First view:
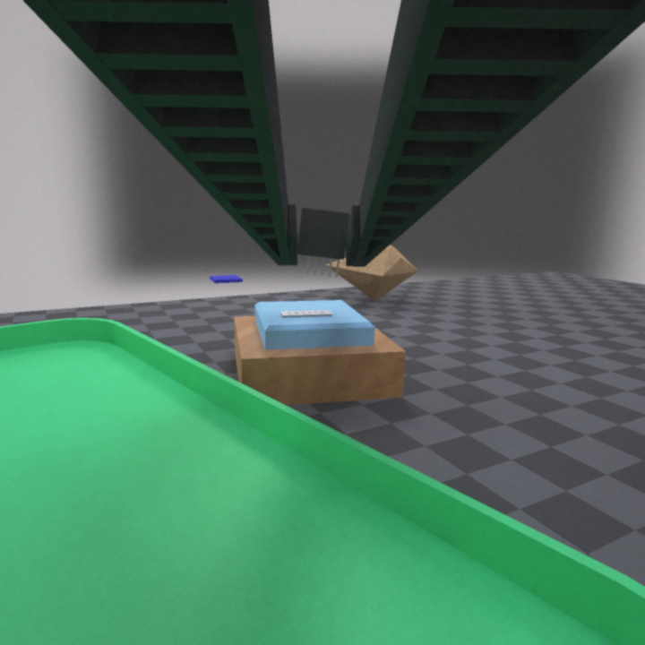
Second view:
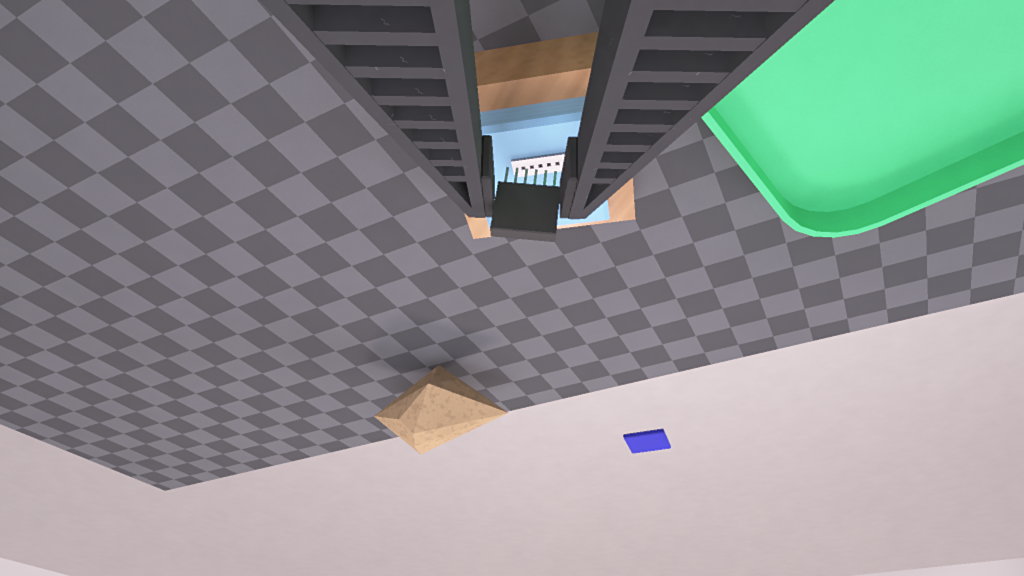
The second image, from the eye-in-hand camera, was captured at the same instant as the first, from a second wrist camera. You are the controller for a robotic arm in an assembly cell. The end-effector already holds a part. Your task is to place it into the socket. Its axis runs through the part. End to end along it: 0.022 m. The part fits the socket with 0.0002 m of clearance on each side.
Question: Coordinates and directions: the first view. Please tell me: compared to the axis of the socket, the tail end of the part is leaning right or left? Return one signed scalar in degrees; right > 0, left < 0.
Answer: 6
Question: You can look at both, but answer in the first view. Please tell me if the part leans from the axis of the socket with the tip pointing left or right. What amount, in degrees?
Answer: left, 6°
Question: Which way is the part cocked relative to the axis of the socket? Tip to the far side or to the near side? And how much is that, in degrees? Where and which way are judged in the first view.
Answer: near side, 5°
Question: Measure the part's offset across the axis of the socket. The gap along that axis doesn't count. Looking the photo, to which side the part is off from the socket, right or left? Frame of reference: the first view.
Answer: Right
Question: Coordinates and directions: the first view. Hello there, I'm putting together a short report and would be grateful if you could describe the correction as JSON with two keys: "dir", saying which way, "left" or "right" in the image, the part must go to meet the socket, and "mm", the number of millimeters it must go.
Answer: {"dir": "left", "mm": 4.2}
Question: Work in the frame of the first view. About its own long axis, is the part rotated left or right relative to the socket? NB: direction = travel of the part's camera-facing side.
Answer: left
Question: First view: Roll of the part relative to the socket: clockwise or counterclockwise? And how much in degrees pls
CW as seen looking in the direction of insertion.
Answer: clockwise, 11°
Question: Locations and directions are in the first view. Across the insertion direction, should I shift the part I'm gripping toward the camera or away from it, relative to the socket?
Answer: I should shift it away from the camera.
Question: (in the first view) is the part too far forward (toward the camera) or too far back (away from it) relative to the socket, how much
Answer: too far forward, 12.6 mm
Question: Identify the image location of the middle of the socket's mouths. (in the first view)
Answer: [306, 312]
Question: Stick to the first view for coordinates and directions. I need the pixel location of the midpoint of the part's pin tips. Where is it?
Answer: [318, 275]
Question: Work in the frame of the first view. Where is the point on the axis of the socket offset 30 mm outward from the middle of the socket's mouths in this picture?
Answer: [307, 232]
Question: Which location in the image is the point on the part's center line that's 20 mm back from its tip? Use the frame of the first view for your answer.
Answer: [325, 216]
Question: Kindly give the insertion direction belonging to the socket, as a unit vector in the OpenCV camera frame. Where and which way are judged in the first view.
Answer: [-0.02, 0.97, 0.23]
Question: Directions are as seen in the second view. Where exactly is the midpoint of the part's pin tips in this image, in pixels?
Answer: [531, 169]
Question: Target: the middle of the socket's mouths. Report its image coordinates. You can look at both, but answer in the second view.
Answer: [544, 165]
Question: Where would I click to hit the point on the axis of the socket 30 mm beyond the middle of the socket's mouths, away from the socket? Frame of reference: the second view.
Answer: [546, 240]
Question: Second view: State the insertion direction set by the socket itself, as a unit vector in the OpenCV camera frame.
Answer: [0.01, -0.79, 0.62]
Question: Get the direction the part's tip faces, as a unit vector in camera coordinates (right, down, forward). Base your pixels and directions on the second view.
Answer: [0.11, -0.83, 0.55]
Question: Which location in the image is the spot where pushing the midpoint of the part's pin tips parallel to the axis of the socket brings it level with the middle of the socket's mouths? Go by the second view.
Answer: [531, 130]
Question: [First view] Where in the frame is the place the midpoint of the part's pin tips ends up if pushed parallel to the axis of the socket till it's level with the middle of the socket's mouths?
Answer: [317, 320]
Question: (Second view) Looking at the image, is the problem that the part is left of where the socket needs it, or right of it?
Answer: It's left of it.
